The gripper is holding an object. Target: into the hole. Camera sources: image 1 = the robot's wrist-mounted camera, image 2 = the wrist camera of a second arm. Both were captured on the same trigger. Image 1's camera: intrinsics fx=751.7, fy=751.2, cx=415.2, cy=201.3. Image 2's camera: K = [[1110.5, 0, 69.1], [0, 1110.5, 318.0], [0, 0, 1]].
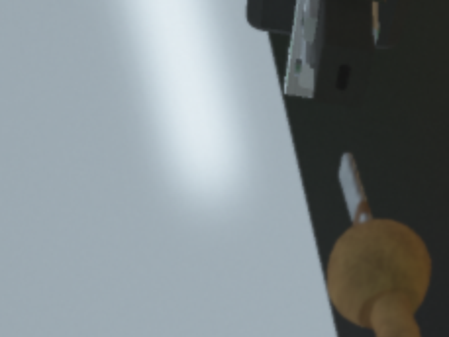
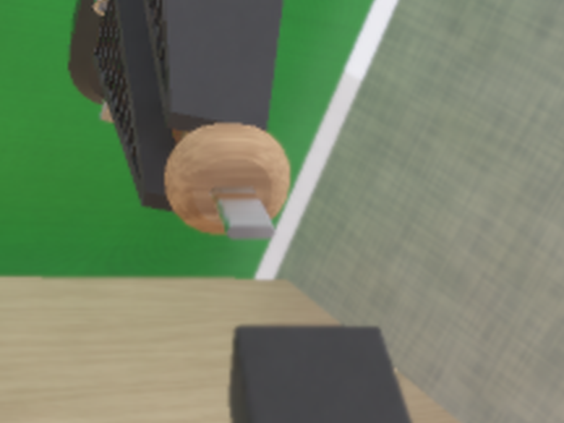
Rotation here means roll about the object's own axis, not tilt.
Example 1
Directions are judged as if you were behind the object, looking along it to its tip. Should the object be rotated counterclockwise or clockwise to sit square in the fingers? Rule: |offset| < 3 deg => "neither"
Counterclockwise
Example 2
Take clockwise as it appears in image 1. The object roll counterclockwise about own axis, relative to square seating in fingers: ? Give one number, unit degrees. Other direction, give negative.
-13
